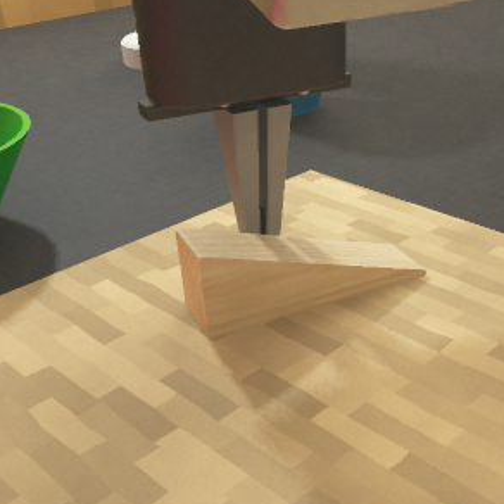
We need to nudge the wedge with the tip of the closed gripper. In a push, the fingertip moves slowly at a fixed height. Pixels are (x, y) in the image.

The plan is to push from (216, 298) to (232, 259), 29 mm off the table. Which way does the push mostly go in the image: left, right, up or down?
up

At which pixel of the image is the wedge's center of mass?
(277, 273)

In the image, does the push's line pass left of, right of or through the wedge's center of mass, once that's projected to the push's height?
Left of it

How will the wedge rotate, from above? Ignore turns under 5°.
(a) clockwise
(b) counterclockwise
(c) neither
a
